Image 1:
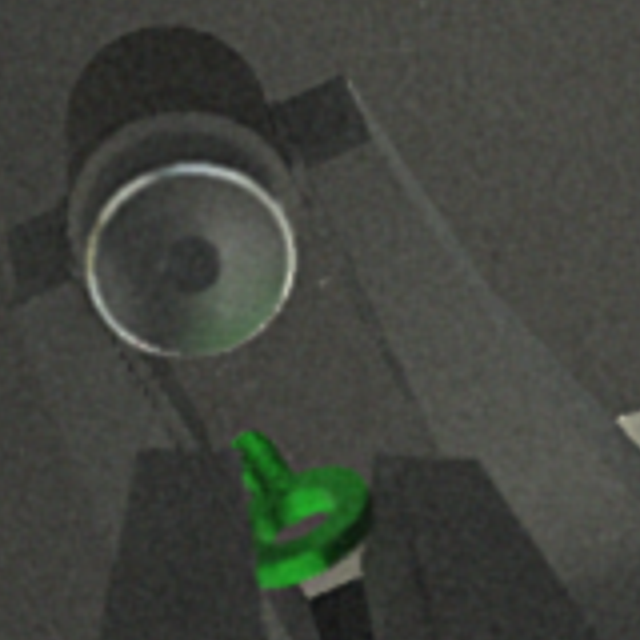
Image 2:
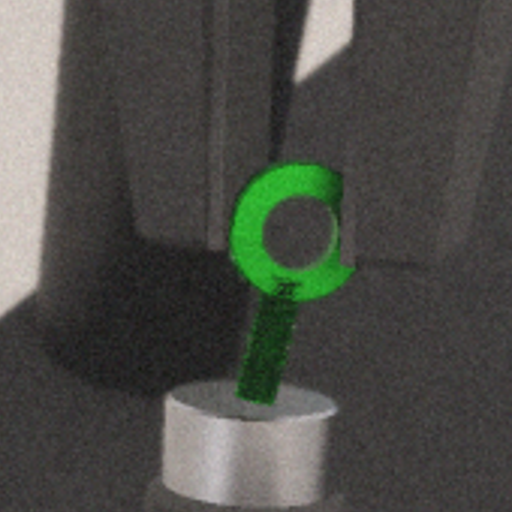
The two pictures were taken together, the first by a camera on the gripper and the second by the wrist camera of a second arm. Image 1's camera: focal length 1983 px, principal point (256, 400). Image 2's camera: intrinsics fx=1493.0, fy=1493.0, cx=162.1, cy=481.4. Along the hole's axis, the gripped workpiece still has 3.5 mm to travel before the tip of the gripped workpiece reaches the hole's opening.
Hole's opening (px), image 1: (191, 265)
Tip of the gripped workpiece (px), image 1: (251, 450)
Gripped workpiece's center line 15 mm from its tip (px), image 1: (299, 525)
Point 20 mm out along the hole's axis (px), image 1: (208, 367)
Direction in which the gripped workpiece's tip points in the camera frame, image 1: [-0.26, -0.37, 0.89]
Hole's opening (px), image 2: (252, 398)
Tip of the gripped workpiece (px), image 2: (254, 399)
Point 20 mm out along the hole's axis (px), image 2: (266, 197)
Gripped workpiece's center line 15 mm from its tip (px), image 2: (296, 235)
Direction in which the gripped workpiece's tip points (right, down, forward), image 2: [-0.23, 0.94, 0.26]
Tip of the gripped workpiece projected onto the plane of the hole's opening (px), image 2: (251, 437)
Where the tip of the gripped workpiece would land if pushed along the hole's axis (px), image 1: (247, 432)
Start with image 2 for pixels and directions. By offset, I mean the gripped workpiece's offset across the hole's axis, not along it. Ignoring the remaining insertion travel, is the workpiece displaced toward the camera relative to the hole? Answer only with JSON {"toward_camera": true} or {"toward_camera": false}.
{"toward_camera": true}
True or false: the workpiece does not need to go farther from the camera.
False
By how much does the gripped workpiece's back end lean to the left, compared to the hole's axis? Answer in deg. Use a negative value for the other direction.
-10
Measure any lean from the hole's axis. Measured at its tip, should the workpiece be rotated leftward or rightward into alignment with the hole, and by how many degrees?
Rightward, 10°
